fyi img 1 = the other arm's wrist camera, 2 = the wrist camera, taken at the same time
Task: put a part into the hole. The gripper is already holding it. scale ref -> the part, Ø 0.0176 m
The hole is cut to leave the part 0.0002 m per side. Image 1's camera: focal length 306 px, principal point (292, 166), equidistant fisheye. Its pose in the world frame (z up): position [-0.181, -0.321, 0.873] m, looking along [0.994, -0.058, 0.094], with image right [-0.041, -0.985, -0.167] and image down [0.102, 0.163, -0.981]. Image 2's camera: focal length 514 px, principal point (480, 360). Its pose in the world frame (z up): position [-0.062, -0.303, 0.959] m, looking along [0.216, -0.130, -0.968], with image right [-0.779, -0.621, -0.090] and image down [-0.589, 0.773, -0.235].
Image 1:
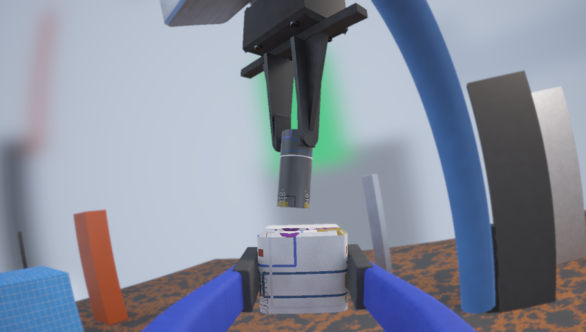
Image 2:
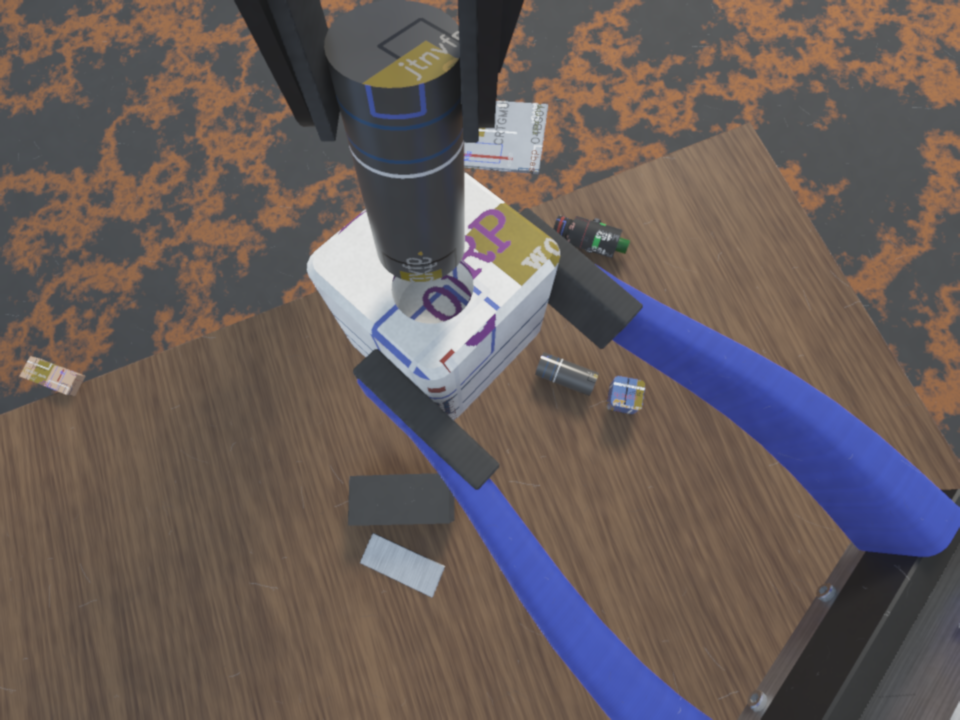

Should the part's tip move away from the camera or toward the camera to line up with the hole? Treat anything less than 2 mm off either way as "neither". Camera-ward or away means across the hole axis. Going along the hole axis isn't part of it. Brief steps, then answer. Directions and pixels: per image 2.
Image 2: tip at (420, 245), hole at (432, 285)
Image 1: tip at (293, 207), hole at (291, 229)
Let g be the gap along the axis, d the offset away from image 2's camera, and s the offset to the right in image 2
s ≈ -0.8 mm
In image 2 it looks 8.2 mm out along the axis: 0.48 g + 0.88 d + 0.01 s = 8.2
In image 1 it looks 11.6 mm out along the axis: 0.99 g + 0.08 d - 0.06 s = 11.6
Solving: g = 11.4 mm, d = 3.1 mm
Answer: Toward
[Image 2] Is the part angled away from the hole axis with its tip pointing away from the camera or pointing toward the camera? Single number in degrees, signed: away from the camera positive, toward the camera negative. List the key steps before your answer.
If it were straight, the part would be seen about 33° from end-on
It's seen about 39° from end-on
Its rear end leans 39 - 33 = 6° away from the camera, so its tip points toward the camera
Answer: -6
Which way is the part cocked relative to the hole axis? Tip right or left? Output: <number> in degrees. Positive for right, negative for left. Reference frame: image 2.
-2
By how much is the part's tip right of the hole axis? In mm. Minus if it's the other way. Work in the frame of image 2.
-0.8
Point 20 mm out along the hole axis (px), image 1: (290, 191)
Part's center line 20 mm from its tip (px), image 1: (295, 170)
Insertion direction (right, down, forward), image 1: [0.03, 0.99, -0.10]
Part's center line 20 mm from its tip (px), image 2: (410, 167)
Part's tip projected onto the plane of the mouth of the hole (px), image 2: (426, 273)
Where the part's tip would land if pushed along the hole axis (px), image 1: (293, 228)
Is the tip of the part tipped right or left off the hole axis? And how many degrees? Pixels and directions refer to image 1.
Left, 5°
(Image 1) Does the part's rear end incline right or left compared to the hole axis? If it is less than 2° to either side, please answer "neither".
Right
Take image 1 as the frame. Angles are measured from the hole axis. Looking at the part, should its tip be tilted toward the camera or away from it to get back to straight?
away
